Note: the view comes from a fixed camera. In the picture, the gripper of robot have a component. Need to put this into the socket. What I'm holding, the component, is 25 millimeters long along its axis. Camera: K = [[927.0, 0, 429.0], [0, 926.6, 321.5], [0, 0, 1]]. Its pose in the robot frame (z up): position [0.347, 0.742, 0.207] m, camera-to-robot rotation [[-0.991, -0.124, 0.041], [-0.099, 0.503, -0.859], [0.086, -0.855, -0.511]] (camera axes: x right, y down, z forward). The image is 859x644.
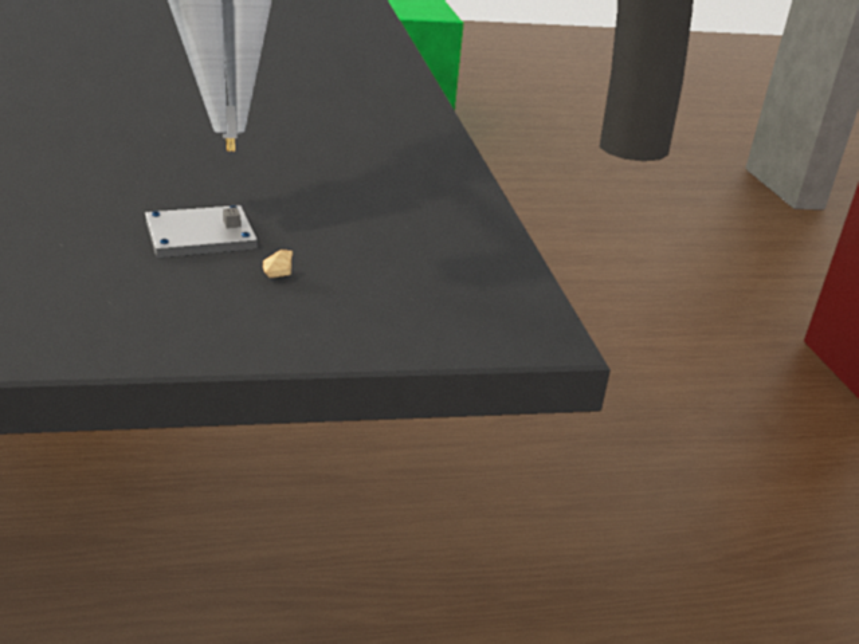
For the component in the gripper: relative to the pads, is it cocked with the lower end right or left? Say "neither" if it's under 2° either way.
neither
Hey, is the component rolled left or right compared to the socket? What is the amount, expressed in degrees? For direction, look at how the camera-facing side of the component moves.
Hard to tell from this view: probably between 30° left and 31° right. A closer look or another angle would help.
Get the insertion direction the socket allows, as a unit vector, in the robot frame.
[0.00, 0.00, -1.00]
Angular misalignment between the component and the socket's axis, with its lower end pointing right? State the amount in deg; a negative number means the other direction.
+3
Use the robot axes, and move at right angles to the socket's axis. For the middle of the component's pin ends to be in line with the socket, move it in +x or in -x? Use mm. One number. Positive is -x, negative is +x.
-0.5
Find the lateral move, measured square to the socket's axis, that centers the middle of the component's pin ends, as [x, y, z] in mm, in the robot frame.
[0.5, -0.5, 0.0]
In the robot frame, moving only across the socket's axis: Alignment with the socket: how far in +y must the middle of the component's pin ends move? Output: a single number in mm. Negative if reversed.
-0.5
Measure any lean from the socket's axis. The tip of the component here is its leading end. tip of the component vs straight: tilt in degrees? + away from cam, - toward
-19°
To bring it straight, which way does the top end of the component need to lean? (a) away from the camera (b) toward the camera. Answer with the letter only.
b
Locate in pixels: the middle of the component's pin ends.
[230, 150]
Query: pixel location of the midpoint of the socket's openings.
[231, 211]
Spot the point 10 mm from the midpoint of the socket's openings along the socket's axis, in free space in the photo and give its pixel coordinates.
[231, 196]
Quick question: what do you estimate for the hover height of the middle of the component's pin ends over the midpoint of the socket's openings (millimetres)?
38.8
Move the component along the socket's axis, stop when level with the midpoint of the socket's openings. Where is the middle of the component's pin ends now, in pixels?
[232, 212]
